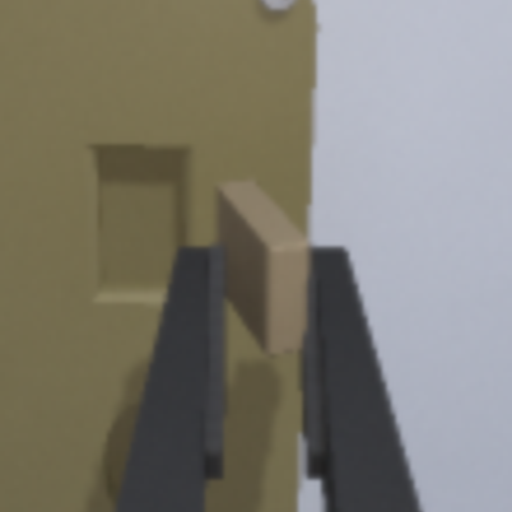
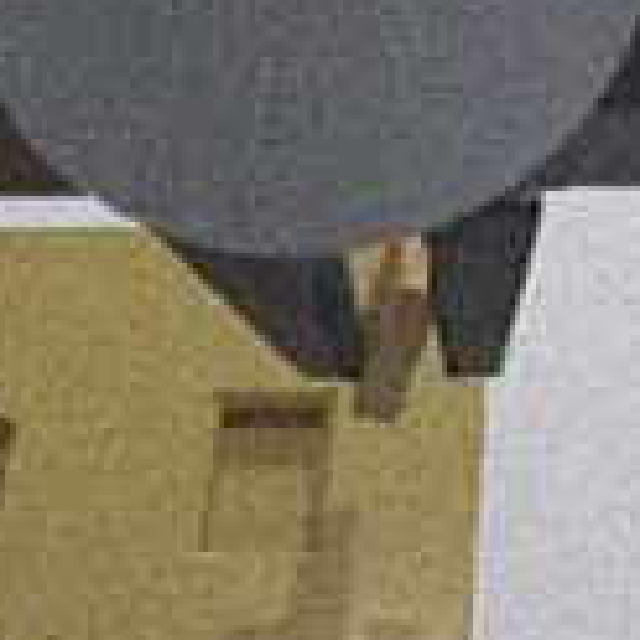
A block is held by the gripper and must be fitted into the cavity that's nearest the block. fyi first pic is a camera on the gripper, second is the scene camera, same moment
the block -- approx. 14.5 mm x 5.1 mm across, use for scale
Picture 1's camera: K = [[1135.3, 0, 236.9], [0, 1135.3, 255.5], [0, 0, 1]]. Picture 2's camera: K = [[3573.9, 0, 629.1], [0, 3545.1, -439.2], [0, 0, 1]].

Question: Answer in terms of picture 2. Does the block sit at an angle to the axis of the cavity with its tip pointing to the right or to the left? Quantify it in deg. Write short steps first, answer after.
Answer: Tip at (376, 374)
20 mm back along its center line: (419, 257)
If it were straight, that would be at (364, 248)
The difference has a component of 53.4 px to the right
At about 9.05 px/mm, that's 53.4 / 9.05 = 5.9 mm
Its back end leans asin(5.9 / 20) = 17° that way, so its tip points to the left
=> 17° left
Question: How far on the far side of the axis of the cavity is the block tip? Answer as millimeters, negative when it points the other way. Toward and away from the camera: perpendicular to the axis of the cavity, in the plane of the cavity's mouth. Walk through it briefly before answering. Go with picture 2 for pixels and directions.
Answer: Picture 2: tip at (376, 374), cavity at (263, 468)
Picture 1: tip at (233, 231), cavity at (141, 226)
Let g be the gap along the axis, d the offset away from picture 2's camera, and s the offset to the right in picture 2
s ≈ 13.8 mm
In picture 2 it looks 8.6 mm out along the axis: 0.67 g + 0.74 d - 0.02 s = 8.6
In picture 1 it looks -1.9 mm out along the axis: 0.38 g - 0.86 d - 0.33 s = -1.9
Solving: g = 11.2 mm, d = 1.9 mm
=> 1.9
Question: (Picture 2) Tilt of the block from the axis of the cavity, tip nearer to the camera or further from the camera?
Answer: Further
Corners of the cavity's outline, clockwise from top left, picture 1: (94, 153), (184, 154), (185, 296), (100, 295)
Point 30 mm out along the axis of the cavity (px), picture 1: (122, 318)
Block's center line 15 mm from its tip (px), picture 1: (269, 277)
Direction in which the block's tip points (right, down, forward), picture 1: [-0.30, -0.40, 0.87]
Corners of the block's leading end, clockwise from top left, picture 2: (362, 326), (397, 333), (390, 424), (354, 416)
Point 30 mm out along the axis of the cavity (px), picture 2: (241, 283)
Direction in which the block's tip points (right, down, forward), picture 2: [-0.28, 0.78, 0.55]
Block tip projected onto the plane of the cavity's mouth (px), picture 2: (382, 441)
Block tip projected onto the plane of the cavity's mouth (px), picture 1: (233, 201)
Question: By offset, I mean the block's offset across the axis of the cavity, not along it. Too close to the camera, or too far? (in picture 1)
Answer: Too close.
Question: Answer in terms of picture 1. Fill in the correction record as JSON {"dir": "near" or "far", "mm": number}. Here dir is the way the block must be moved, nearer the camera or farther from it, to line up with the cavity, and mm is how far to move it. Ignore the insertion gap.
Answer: {"dir": "far", "mm": 5.4}
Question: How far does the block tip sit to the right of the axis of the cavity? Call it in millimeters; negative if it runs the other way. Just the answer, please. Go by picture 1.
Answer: 12.9
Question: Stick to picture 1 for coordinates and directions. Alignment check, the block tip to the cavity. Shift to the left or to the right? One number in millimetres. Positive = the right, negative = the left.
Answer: -12.9
